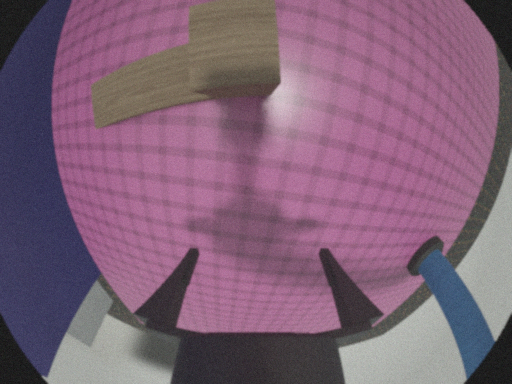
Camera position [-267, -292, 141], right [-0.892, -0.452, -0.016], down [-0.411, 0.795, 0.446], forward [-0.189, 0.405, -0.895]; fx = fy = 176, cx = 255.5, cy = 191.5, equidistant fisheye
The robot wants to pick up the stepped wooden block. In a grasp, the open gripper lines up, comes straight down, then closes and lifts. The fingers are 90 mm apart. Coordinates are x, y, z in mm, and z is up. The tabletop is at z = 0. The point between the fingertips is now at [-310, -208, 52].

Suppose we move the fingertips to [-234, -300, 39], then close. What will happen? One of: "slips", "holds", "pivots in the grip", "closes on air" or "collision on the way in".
holds

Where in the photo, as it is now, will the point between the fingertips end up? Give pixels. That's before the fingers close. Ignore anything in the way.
[213, 75]

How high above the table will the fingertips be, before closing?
39 mm
